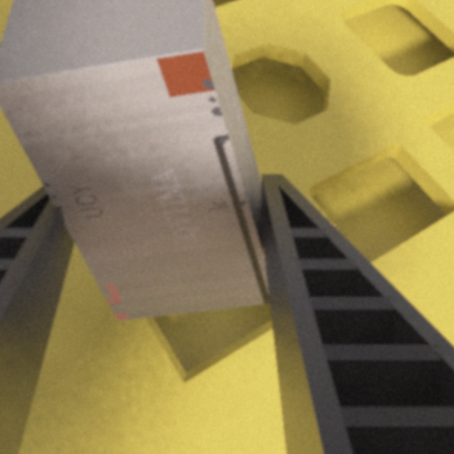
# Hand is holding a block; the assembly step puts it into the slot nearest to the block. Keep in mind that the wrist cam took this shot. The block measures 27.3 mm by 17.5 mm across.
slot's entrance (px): (222, 289)
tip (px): (197, 265)
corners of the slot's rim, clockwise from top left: (136, 282), (251, 222), (305, 295), (187, 367)
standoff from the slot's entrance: 17 mm
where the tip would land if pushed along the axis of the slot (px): (183, 311)
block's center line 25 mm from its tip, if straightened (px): (222, 182)
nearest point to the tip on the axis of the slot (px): (238, 243)
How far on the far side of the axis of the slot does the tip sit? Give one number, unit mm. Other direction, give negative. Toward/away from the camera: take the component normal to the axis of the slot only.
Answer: -7
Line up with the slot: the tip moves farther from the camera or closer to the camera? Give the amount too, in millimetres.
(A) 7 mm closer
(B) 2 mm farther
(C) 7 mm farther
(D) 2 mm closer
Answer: C
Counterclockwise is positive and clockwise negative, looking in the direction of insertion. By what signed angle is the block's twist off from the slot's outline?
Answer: -33°
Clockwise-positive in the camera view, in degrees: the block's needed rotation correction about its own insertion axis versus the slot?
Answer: -33°
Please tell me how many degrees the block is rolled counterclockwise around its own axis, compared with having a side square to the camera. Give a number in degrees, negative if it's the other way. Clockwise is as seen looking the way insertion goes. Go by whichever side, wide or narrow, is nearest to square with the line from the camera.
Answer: -19
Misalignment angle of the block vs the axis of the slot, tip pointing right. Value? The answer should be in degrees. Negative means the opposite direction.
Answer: 21
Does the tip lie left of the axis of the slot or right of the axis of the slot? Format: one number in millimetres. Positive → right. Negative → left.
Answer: -6
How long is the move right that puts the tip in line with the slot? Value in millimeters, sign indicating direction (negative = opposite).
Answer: 6
